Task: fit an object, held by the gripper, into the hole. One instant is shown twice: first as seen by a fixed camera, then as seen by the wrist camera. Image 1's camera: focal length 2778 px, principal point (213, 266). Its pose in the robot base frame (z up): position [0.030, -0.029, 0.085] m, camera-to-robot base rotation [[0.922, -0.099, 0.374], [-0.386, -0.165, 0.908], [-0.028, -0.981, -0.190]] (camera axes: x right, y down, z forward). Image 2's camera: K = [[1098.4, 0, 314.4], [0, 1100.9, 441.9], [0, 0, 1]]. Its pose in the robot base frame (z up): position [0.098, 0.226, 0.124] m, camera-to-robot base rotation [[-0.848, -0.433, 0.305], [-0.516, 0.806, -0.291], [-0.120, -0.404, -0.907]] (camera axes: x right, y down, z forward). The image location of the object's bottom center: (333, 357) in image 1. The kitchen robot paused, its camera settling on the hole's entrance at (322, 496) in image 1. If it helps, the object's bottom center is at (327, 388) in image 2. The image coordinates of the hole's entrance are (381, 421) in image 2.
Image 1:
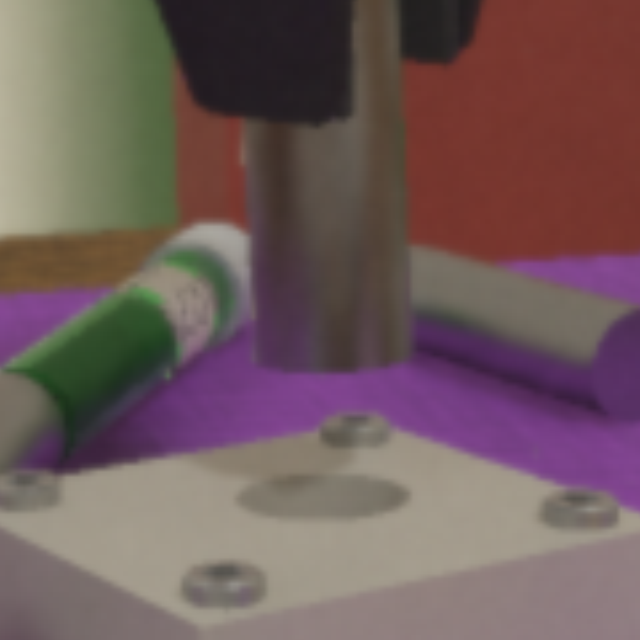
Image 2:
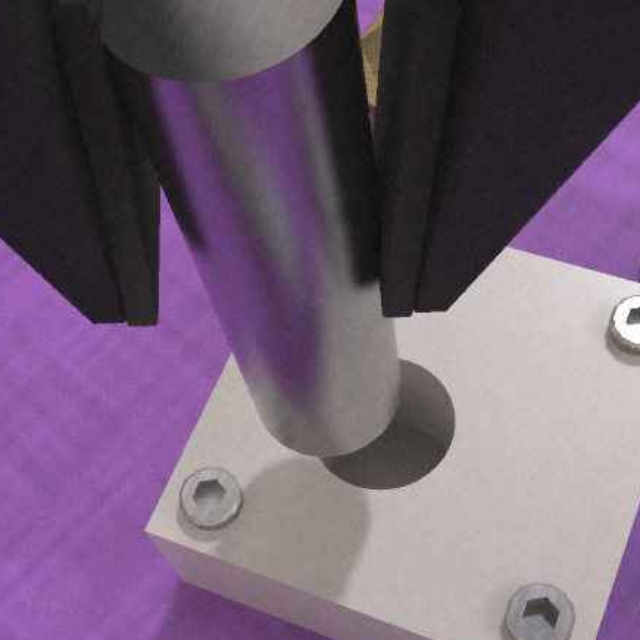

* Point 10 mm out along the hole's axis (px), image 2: (375, 378)
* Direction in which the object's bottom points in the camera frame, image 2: [0.12, 0.37, 0.92]
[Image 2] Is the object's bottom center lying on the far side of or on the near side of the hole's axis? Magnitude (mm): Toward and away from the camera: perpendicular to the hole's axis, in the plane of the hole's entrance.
Near side, 0.8 mm
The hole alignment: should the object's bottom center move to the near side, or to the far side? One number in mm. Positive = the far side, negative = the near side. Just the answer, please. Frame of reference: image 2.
0.8
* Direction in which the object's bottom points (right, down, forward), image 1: [0.05, 0.98, 0.17]
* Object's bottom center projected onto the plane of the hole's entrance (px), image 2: (339, 437)
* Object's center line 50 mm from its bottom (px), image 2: (225, 5)
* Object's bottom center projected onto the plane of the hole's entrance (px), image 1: (336, 482)
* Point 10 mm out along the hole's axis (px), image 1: (320, 386)
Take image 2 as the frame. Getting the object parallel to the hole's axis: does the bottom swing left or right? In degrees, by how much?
0°
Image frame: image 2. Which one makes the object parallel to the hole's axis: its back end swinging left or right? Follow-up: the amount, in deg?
0°
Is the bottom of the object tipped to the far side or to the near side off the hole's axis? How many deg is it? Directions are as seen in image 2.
Far side, 2°
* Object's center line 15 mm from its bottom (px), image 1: (326, 190)
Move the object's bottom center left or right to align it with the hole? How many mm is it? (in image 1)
Left, 1.2 mm
